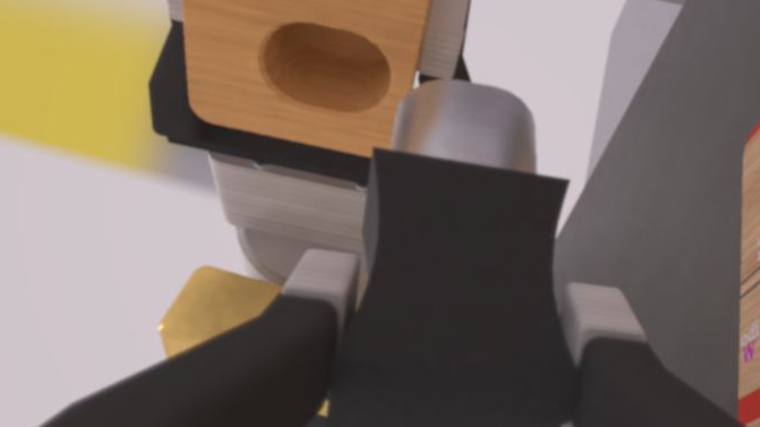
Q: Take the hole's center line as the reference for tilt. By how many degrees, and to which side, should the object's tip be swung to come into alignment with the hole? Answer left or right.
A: 3 degrees, right

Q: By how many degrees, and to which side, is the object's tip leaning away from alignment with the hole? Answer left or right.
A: 3 degrees, left

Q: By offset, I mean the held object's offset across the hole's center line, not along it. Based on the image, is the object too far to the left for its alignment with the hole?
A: No

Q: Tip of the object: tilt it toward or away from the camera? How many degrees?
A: Away, 4°

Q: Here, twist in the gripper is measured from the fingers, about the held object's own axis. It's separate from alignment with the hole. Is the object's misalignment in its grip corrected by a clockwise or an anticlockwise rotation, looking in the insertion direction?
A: Anticlockwise

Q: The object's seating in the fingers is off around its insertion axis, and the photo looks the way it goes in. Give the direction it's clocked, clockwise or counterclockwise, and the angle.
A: clockwise, 5°
